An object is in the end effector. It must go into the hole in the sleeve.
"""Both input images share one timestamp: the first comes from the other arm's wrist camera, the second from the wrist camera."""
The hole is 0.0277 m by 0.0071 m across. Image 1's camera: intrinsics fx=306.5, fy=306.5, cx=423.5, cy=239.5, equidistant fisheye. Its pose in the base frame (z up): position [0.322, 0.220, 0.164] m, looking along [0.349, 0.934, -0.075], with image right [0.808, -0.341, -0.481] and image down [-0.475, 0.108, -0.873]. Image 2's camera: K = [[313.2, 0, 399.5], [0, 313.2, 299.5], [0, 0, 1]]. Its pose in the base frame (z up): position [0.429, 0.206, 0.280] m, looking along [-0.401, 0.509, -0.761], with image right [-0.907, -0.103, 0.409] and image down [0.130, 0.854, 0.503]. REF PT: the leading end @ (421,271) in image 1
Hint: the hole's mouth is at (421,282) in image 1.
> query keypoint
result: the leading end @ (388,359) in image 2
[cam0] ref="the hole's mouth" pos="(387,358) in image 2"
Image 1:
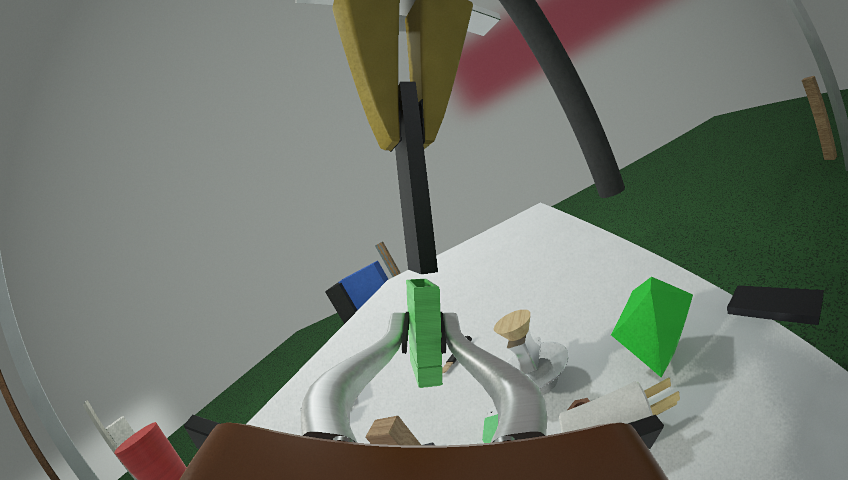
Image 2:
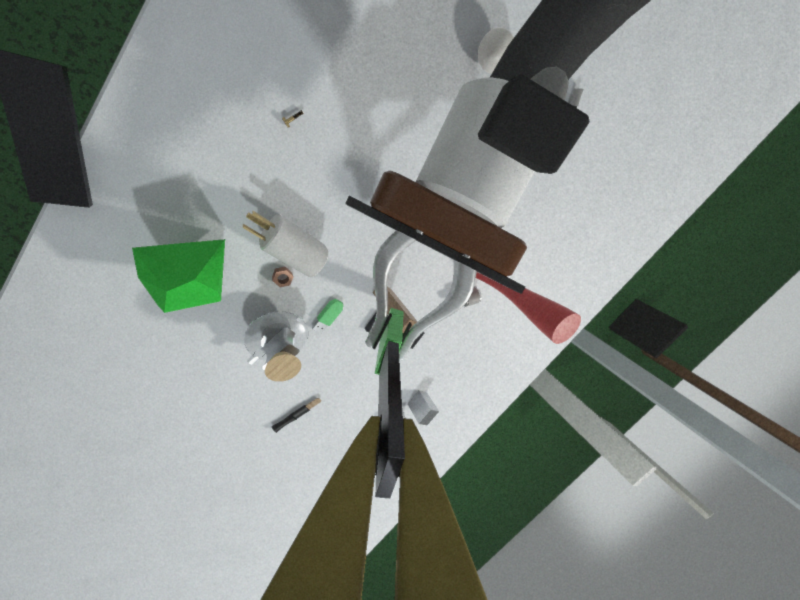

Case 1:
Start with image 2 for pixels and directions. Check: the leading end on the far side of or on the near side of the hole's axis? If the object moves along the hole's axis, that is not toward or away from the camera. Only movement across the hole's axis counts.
Near side

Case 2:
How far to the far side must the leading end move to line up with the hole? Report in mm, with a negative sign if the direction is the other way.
3.5

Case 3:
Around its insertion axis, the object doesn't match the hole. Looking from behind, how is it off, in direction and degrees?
Counter-clockwise by 4°

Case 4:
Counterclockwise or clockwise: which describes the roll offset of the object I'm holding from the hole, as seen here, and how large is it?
Counterclockwise, 4°.

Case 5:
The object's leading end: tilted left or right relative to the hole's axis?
Left

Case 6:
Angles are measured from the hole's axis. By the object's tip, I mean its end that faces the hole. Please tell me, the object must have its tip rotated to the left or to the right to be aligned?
To the right.

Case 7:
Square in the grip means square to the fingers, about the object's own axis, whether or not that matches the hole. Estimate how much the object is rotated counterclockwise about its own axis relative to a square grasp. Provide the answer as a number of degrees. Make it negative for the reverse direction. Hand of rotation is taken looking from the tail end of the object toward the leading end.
-9

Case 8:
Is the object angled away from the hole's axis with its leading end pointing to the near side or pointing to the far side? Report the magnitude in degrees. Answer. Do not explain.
1 degree to the near side
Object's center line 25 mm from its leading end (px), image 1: (415,212)
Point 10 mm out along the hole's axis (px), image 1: (420,259)
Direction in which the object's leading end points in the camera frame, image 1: [0.11, 0.99, -0.01]
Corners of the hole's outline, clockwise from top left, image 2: (388,340), (399,343), (386,375), (376,373)
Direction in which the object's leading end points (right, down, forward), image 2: [-0.04, -0.46, 0.89]
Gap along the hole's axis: 5.3 mm
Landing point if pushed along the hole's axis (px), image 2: (389,354)
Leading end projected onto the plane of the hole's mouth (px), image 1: (422,283)
